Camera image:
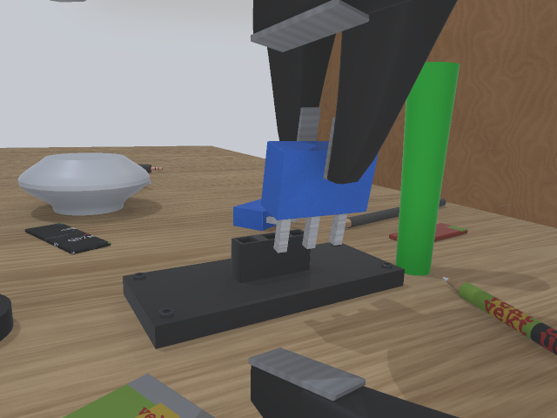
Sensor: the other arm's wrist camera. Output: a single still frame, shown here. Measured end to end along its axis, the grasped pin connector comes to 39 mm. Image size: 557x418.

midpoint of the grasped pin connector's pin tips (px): [308, 246]
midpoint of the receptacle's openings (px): [272, 236]
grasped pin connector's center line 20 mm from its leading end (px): [316, 196]
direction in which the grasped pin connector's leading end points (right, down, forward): [-0.11, 0.92, 0.37]
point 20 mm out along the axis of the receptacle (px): [273, 189]
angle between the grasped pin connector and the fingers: 0 degrees
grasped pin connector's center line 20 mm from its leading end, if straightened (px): [311, 193]
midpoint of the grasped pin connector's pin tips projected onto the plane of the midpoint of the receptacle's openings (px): [308, 251]

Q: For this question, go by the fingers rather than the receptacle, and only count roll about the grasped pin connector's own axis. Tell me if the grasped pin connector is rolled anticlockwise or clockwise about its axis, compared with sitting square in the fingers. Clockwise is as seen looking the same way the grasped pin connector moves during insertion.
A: clockwise

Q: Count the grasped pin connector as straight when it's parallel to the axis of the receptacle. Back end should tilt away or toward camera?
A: away

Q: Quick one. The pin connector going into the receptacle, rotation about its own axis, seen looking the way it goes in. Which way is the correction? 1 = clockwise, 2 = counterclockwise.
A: 2

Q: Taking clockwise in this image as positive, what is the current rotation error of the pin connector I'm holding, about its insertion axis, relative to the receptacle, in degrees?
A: +4°

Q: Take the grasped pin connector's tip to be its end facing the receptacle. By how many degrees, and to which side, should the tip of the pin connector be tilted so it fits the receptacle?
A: 5° to the right

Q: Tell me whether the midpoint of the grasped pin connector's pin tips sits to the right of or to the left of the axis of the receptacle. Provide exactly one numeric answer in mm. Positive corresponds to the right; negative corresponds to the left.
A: +14.5

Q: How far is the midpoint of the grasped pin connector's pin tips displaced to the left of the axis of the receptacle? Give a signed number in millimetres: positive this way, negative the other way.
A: -14.5

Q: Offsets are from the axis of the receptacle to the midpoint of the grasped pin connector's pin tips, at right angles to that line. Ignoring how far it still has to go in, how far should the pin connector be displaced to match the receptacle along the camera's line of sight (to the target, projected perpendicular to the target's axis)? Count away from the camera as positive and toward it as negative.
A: +18.7 mm
